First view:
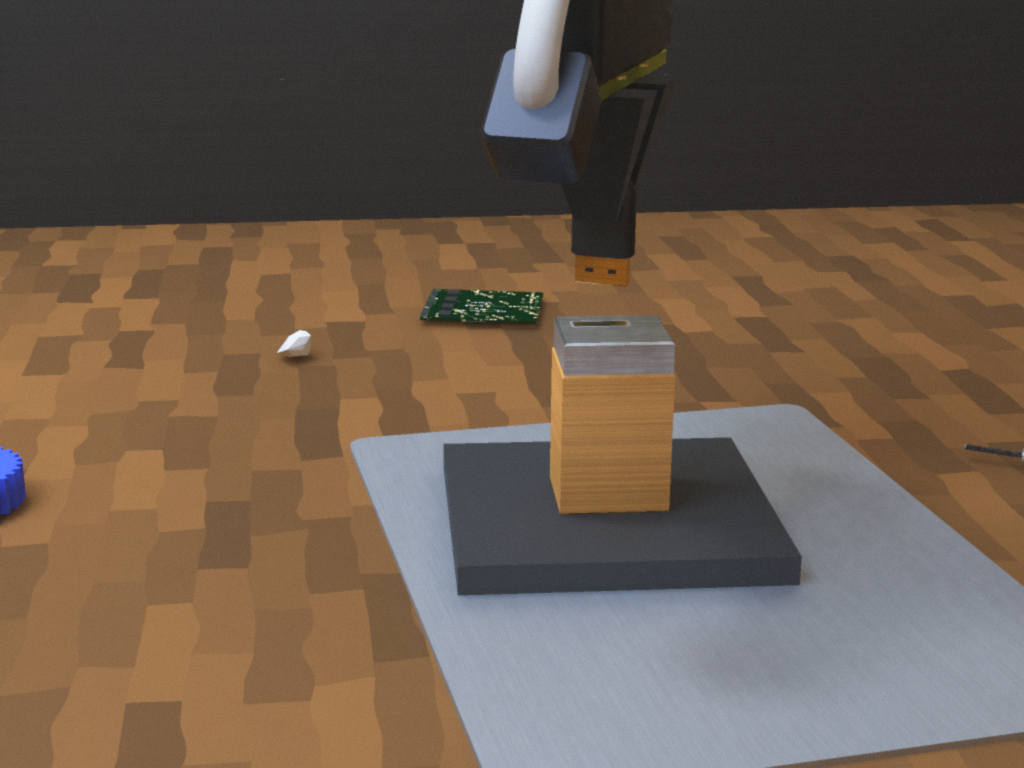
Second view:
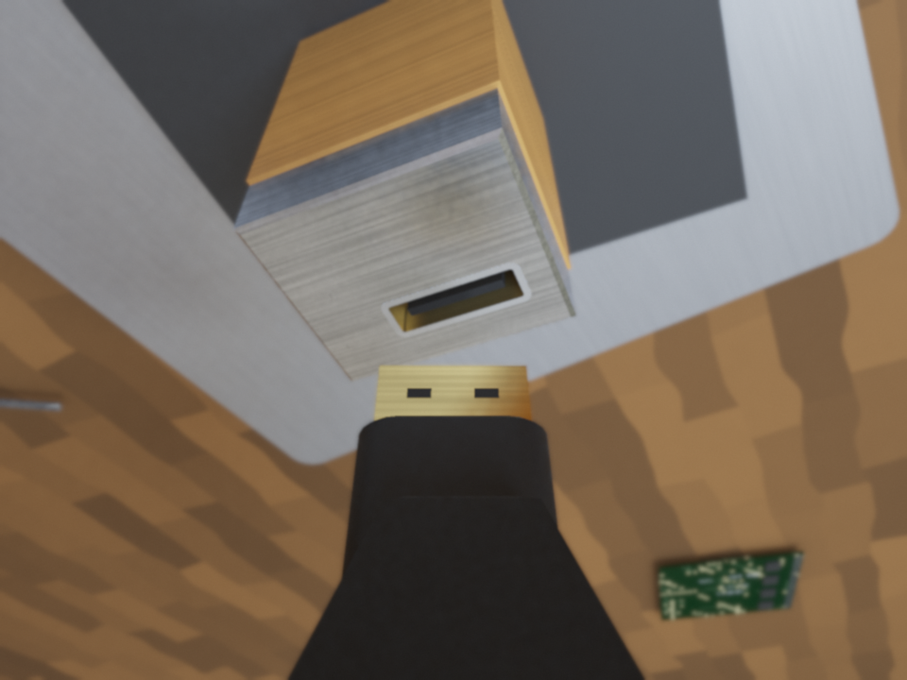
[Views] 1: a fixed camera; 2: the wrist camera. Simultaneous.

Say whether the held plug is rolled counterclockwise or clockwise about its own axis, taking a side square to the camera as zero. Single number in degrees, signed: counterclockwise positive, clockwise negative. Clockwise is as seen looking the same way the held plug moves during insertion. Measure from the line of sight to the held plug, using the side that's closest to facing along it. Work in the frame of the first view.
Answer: -14
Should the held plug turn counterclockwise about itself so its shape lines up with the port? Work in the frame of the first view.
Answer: Yes
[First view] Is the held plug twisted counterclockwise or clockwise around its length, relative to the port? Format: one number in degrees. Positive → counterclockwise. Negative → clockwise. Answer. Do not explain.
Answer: -23
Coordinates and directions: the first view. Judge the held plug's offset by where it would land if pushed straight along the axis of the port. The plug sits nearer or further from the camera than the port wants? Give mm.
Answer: Nearer, 0.9 mm.
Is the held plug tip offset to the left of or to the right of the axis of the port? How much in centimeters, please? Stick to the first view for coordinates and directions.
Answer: 0.02 cm right
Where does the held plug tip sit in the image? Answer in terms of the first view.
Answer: (602, 282)
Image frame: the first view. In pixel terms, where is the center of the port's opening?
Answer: (600, 323)
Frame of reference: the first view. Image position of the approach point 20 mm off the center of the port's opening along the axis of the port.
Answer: (601, 272)
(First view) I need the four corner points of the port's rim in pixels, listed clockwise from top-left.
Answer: (572, 321), (626, 321), (628, 325), (574, 326)
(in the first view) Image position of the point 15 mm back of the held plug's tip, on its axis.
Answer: (603, 243)
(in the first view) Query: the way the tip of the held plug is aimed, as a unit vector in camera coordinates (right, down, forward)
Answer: [-0.01, 0.94, 0.33]
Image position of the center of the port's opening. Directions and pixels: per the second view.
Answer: (455, 301)
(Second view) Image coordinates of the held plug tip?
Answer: (452, 376)
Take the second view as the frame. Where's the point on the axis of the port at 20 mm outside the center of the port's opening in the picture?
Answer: (455, 400)
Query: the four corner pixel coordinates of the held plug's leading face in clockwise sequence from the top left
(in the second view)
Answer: (379, 363), (526, 363), (523, 389), (382, 389)
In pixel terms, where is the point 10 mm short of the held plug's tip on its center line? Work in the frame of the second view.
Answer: (452, 434)
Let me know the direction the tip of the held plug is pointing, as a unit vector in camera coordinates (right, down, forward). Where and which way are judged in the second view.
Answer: [0.00, -0.70, 0.71]
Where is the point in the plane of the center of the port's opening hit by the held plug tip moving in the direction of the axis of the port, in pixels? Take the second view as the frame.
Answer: (452, 297)
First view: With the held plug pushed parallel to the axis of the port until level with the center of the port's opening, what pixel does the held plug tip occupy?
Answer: (600, 324)
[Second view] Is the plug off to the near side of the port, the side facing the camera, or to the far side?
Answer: near
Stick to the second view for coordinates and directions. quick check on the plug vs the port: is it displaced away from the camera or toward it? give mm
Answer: toward the camera, 0.8 mm
